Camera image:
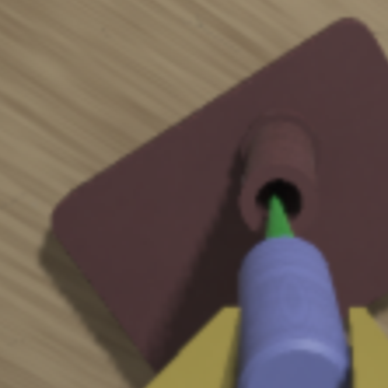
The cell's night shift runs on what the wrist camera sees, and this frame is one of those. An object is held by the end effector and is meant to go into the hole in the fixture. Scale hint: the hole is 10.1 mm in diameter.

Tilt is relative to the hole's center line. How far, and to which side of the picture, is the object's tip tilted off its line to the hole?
2.4° to the left

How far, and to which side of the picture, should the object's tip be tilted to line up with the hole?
2.4° to the right
